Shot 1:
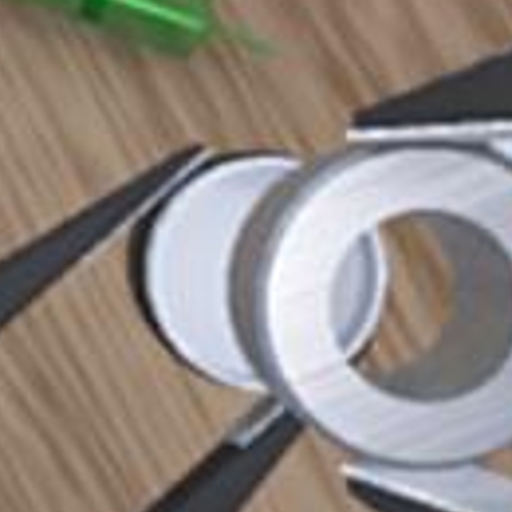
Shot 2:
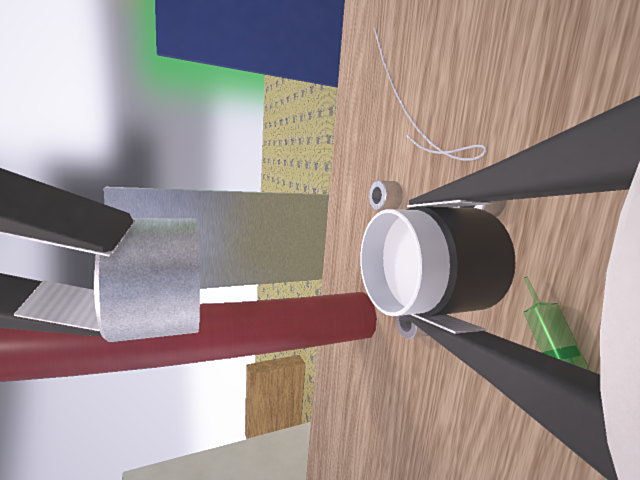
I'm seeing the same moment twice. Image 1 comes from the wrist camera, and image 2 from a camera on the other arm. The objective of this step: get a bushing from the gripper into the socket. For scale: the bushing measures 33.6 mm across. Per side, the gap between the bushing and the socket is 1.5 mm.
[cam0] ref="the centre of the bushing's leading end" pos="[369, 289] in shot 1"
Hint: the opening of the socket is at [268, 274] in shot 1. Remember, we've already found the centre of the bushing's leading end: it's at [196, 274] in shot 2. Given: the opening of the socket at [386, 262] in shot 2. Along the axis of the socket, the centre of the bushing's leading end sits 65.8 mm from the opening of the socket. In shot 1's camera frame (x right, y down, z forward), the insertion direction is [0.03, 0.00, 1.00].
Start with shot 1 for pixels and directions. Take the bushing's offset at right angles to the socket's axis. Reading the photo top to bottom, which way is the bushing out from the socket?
Toward the top
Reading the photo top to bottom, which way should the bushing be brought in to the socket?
Toward the bottom
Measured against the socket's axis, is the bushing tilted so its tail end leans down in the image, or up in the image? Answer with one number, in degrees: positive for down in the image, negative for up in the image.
0.0
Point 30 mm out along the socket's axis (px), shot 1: [304, 287]
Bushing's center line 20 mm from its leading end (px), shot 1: [418, 303]
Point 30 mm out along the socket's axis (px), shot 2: [310, 265]
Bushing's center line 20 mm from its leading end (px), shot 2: [119, 278]
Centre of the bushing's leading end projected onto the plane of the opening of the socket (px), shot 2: [383, 266]
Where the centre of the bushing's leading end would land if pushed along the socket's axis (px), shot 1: [270, 260]
